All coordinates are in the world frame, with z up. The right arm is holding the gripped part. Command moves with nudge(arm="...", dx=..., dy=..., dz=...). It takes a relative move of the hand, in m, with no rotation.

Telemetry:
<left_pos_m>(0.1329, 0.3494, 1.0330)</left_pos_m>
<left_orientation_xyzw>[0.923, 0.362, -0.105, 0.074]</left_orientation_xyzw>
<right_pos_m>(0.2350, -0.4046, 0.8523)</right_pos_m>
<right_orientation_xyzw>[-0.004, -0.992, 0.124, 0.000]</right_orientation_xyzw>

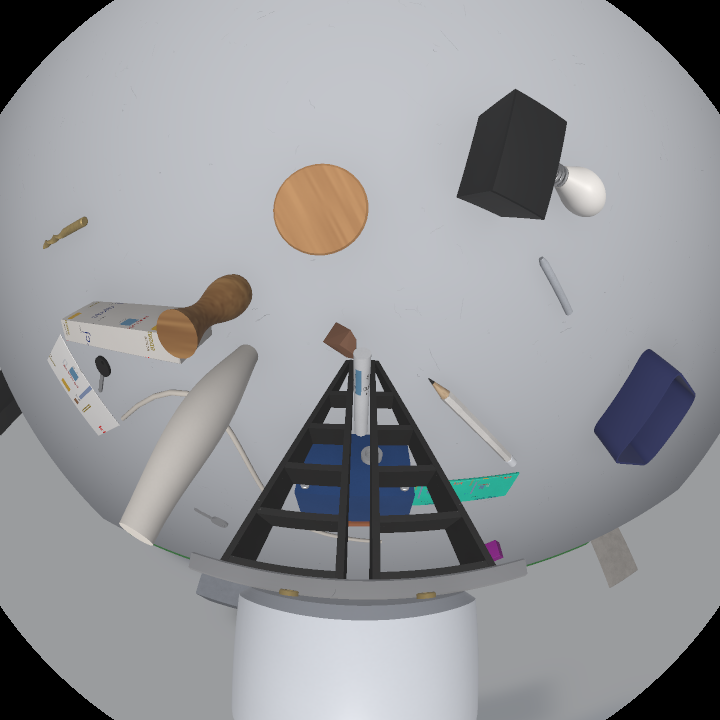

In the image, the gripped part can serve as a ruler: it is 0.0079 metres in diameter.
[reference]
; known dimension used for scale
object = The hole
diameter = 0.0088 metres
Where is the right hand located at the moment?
(0.2350, -0.4046, 0.8523)
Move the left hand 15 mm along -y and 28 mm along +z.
nudge(arm="left", dx=0.0000, dy=-0.0150, dz=0.0280)
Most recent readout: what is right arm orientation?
[-0.004, -0.992, 0.124, 0.000]
